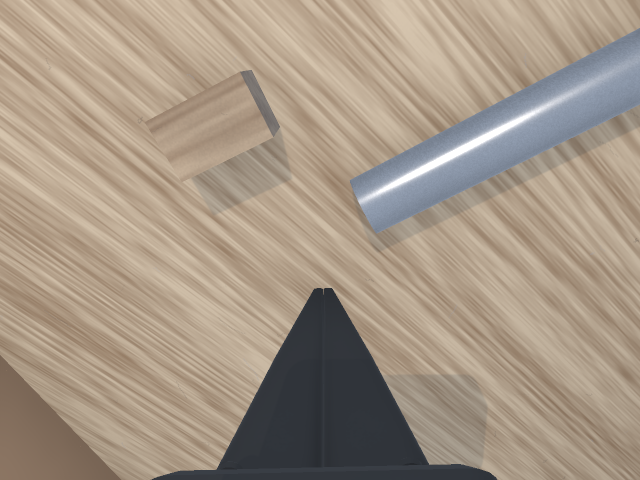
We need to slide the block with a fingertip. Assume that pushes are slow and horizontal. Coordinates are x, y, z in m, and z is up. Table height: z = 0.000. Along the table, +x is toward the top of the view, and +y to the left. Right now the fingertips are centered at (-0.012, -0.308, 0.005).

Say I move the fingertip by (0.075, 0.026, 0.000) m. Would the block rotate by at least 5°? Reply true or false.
true

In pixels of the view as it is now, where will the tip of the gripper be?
(249, 111)
